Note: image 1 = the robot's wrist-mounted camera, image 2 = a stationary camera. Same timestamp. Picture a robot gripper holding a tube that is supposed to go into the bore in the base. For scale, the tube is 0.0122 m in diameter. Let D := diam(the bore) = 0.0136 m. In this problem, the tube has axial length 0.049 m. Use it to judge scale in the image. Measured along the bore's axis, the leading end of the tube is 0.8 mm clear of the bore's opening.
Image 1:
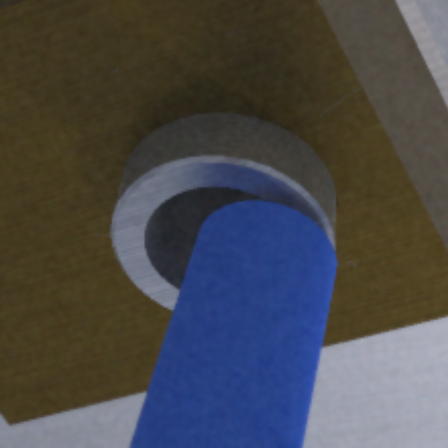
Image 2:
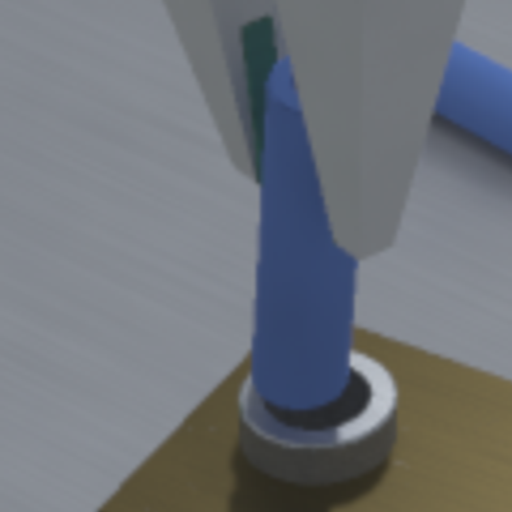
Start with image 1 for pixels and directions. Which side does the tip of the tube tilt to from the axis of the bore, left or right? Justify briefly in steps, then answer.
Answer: Tip at (266, 255)
20 mm back along its center line: (218, 441)
If it were straight, that would be at (248, 446)
The difference has a component of 30.1 px left
At about 13.62 px/mm, that's 30.1 / 13.62 = 2.2 mm
Its back end leans asin(2.2 / 20) = 6° that way, so its tip points right
So: Right

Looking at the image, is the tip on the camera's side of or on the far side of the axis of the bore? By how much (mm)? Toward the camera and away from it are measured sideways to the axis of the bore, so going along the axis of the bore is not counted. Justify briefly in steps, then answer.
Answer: Image 1: tip at (266, 255), bore at (221, 246)
Image 2: tip at (299, 374), bore at (317, 395)
Let g be the gap along the axis, d the offset away from image 1's camera, and s the offset to the right in image 1
s ≈ 3.9 mm
In image 1 it looks 0.2 mm out along the axis: 0.69 g + 0.72 d - 0.02 s = 0.2
In image 2 it looks -2.2 mm across the axis (right is positive): 0.89 d - 0.46 s = -2.2
Solving: g = 0.9 mm, d = -0.5 mm
So: Camera's side, 0.5 mm
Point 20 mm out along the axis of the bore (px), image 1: (195, 433)
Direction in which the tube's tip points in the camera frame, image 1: [0.24, -0.51, 0.83]
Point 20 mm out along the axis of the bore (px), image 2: (316, 270)
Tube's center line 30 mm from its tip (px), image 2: (311, 199)
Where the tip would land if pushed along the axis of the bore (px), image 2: (299, 379)
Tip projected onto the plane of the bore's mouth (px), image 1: (266, 248)

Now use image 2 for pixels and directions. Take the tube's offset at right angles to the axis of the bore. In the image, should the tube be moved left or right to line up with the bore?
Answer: Right
